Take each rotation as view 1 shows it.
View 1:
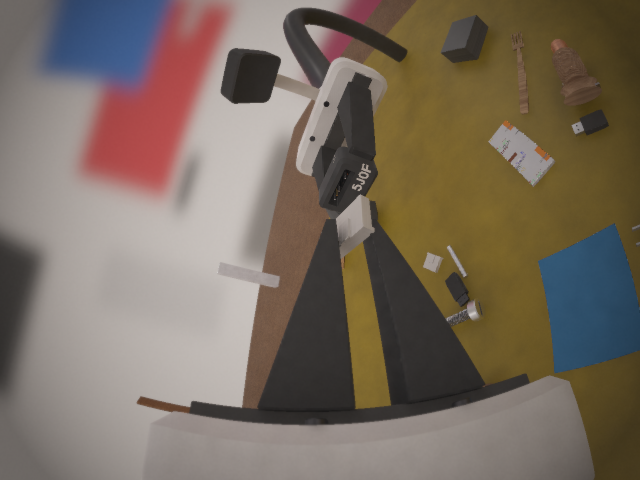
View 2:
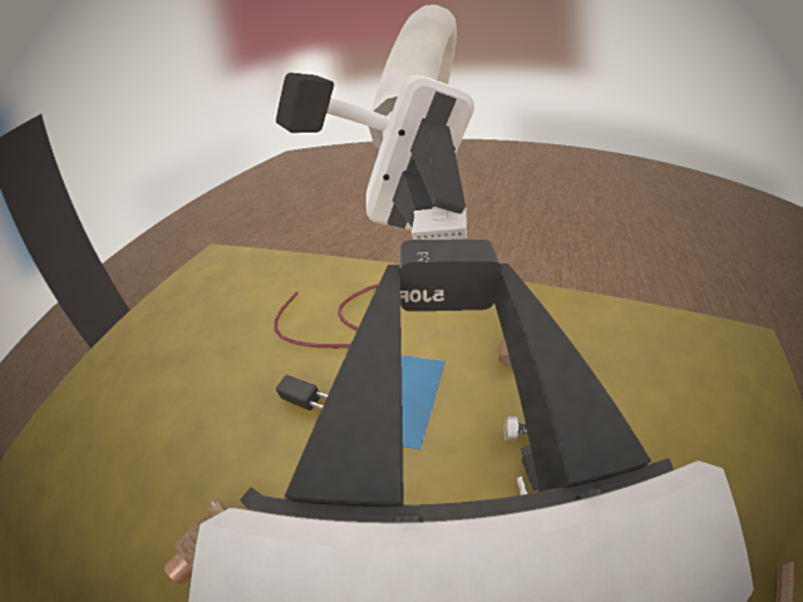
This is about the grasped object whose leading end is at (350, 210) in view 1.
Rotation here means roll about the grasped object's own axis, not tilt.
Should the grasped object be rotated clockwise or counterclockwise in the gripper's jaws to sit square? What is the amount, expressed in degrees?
Counterclockwise, 29.2°
